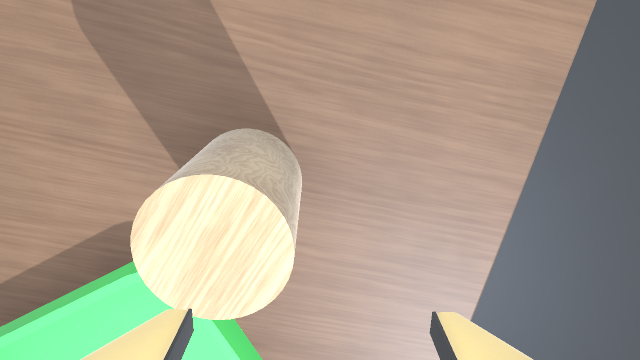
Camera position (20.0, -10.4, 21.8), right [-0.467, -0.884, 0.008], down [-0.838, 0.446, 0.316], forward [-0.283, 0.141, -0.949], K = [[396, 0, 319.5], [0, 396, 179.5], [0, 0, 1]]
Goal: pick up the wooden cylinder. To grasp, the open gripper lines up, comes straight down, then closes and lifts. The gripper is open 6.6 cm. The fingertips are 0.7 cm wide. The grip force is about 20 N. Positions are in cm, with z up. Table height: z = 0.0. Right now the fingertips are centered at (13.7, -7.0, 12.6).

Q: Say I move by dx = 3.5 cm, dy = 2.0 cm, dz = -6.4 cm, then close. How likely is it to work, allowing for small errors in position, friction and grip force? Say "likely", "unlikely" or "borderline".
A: borderline

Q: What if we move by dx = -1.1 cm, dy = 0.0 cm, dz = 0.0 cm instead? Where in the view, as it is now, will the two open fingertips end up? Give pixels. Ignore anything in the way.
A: (214, 347) and (445, 350)

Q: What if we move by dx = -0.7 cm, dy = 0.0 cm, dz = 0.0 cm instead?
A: (206, 337) and (440, 339)

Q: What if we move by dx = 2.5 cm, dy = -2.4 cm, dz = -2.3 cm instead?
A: (235, 180) and (450, 183)

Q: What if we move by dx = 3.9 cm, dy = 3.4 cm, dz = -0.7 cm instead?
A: (16, 247) and (255, 250)

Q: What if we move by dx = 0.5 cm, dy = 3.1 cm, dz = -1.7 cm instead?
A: (119, 312) and (322, 314)
